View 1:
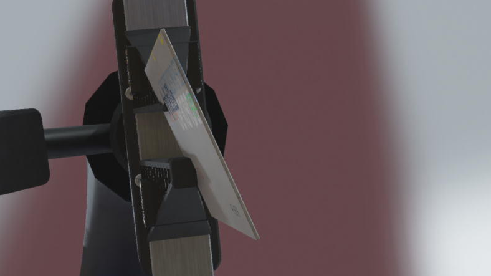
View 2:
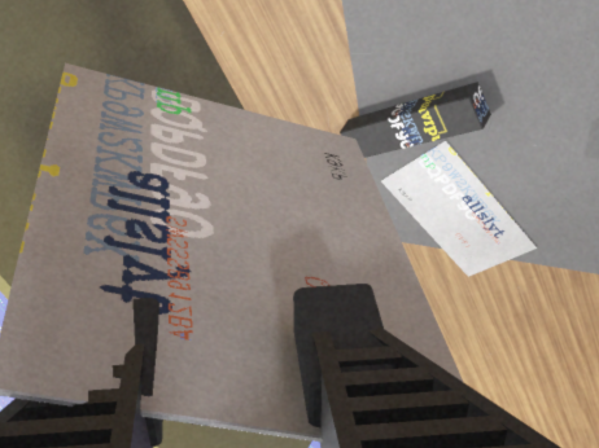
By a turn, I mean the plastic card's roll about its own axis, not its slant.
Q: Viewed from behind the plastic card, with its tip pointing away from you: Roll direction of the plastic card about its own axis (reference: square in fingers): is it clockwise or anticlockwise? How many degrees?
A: clockwise, 19°
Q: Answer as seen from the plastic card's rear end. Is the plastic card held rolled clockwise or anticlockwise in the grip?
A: clockwise
